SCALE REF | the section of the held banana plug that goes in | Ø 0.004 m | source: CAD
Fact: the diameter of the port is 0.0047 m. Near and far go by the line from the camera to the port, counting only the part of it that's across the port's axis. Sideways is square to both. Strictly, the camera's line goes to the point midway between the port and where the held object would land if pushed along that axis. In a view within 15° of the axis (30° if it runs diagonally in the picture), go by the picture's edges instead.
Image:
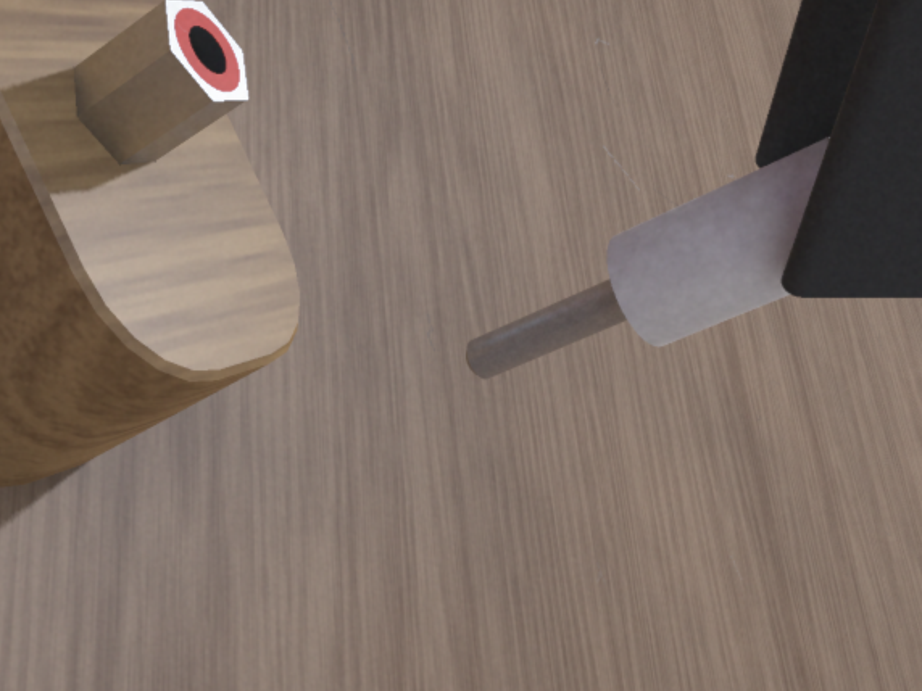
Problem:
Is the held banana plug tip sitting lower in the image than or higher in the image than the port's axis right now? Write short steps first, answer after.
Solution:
Leading end at (474, 361), port at (207, 50)
Gap along the axis ≈ 2.8 mm
Pushed straight in, it lands at (450, 373)
Its miss has a component of 400.8 px down in the image
Scale that way ≈ 11.06 px/mm
Offset = 400.8 / 11.06 = 36.2 mm
Answer: Lower

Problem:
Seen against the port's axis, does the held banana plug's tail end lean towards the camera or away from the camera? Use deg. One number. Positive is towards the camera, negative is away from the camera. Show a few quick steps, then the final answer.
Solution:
If it were straight, the held banana plug would be seen about 64° from end-on
It's seen about 61° from end-on
Its tail end leans 64 - 61 = 3° towards the camera, so its leading end points away from the camera
Answer: 3

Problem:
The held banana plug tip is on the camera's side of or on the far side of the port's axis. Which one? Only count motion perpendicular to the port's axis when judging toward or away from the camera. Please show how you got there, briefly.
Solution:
Leading end at (474, 361), port at (207, 50)
Gap along the axis ≈ 2.8 mm
Pushed straight in, it lands at (450, 373)
Its miss has a component of 48.8 px away from the camera
Scale that way ≈ 5.16 px/mm
Offset = 48.8 / 5.16 = 9.5 mm
Answer: Far side

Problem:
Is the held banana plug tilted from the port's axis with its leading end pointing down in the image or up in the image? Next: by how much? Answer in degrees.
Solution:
Up, 2°
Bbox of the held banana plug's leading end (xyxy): [465, 347, 483, 375]
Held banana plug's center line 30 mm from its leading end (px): (764, 236)
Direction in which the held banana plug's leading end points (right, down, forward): [-0.76, 0.31, 0.57]
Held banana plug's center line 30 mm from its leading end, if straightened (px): (763, 219)
